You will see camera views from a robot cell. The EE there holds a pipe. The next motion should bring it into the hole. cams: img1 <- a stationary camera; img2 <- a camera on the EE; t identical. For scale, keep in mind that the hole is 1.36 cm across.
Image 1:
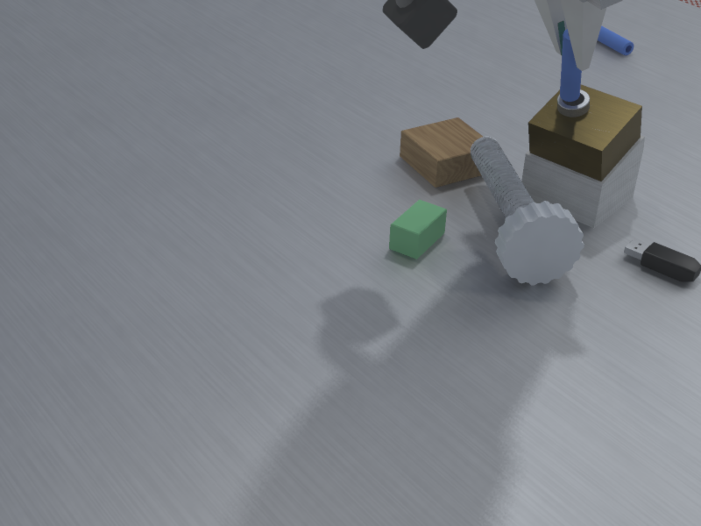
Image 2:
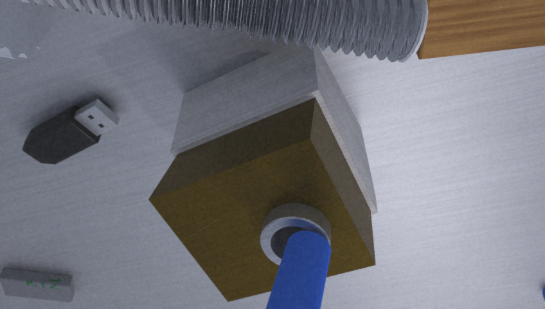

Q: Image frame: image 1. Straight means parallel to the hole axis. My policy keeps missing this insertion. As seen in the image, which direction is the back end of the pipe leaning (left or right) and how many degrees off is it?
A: Right, 3.2 degrees
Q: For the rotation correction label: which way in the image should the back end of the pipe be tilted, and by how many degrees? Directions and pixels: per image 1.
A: Left, 3.2°
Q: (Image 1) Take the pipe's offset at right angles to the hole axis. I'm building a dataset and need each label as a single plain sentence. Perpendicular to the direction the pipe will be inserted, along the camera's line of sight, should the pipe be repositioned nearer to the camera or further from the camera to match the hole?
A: It should be repositioned nearer to the camera.
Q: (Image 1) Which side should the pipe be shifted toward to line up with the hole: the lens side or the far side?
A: the lens side
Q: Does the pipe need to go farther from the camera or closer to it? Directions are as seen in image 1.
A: Closer to the camera, by 3.3 mm.
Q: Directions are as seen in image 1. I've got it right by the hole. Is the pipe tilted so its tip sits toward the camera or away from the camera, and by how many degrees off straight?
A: Tip away from the camera, 5.5°
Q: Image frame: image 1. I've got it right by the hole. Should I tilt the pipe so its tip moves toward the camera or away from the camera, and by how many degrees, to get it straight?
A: Tip toward the camera, 5.5°
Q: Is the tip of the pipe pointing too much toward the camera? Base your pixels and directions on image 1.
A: No
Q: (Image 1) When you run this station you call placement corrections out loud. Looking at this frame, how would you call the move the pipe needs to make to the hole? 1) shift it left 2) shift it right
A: 2
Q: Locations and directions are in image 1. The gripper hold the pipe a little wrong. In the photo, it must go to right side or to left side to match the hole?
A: Right side
